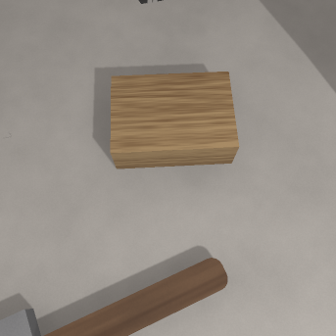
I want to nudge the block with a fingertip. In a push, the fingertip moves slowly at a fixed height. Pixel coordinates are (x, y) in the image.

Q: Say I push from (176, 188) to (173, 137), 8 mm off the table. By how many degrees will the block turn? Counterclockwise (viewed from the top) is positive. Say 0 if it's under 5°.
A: 0
